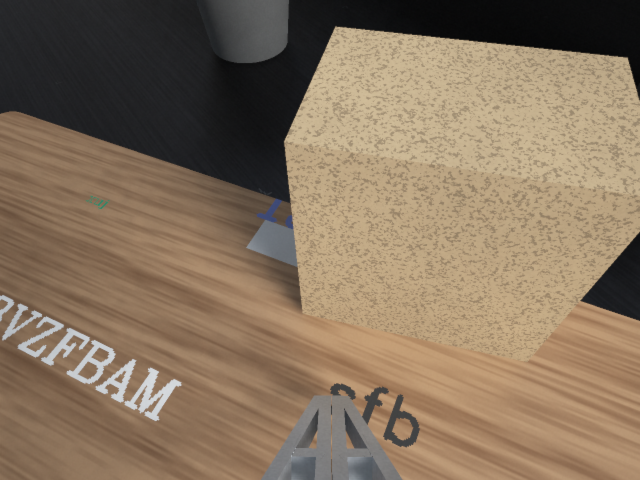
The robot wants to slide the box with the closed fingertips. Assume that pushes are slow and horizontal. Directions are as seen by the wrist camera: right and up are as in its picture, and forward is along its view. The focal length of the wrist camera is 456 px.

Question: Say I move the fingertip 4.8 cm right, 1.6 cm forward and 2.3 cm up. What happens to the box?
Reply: It slides, and turns counterclockwise by about 15° (seen from above).
